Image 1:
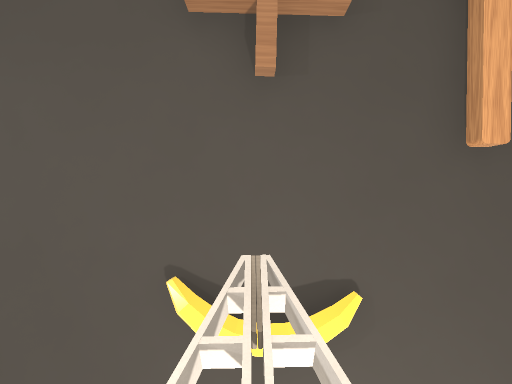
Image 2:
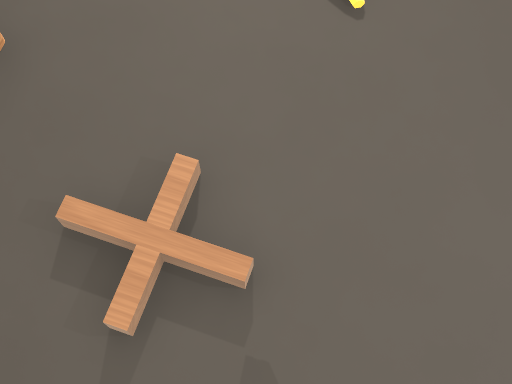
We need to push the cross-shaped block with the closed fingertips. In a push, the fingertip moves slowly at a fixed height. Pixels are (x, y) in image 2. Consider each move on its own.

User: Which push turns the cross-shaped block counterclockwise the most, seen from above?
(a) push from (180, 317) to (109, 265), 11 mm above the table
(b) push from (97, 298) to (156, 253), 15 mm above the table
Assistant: (b)

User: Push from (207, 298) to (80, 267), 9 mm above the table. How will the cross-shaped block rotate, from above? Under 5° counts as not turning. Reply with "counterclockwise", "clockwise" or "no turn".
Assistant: clockwise

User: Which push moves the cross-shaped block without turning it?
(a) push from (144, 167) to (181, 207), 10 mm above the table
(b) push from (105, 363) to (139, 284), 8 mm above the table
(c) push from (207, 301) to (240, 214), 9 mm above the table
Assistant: (b)

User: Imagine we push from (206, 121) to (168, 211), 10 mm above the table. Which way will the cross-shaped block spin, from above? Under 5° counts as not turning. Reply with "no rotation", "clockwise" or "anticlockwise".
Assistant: no rotation

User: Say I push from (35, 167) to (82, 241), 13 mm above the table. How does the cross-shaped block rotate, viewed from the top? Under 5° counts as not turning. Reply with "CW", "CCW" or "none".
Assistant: CCW

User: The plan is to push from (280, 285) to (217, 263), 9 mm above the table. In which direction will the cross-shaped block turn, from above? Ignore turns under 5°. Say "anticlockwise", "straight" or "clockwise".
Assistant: straight

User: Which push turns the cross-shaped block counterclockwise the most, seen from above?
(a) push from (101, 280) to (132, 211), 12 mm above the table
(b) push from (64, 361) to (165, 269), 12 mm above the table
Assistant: (b)
